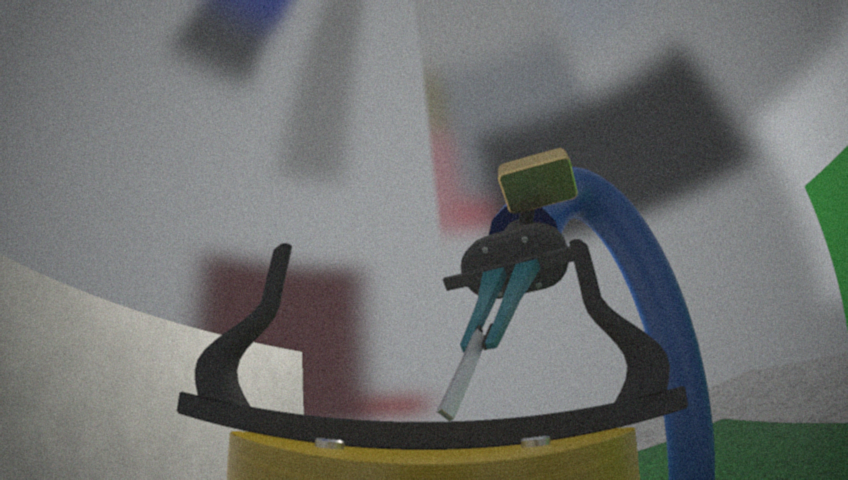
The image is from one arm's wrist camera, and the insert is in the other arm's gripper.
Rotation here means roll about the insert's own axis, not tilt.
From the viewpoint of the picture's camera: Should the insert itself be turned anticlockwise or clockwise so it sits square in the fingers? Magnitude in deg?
clockwise, 31°
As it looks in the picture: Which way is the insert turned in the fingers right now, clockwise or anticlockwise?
anticlockwise
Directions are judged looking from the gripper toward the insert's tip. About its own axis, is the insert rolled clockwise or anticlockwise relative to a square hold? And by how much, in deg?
clockwise, 31°
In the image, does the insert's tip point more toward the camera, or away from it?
toward
